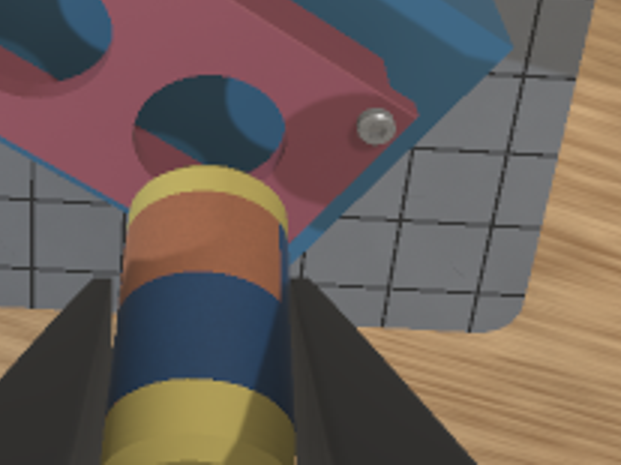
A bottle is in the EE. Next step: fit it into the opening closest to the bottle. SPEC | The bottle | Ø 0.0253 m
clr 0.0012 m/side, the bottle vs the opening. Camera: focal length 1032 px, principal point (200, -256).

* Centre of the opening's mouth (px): (209, 137)
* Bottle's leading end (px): (208, 209)
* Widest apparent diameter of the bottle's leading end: 131 px
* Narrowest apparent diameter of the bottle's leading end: 87 px
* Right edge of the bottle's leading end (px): (274, 212)
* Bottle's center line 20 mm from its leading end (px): (203, 330)
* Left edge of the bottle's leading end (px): (143, 207)
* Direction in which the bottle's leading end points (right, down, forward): [0.04, -0.47, 0.88]
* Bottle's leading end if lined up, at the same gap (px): (209, 221)
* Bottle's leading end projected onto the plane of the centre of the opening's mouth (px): (209, 126)
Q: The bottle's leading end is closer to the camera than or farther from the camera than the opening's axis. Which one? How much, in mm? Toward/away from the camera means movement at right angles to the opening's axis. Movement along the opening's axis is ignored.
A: 2.5 mm closer
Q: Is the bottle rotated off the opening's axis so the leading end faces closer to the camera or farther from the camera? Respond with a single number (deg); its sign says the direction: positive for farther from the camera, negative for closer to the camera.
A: -7
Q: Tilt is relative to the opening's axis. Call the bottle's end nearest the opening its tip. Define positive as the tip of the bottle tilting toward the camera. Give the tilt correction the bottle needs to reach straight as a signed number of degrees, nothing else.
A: -7
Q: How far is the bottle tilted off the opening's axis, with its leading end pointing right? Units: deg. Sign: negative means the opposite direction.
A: 2
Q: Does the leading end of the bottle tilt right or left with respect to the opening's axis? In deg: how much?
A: 2° right
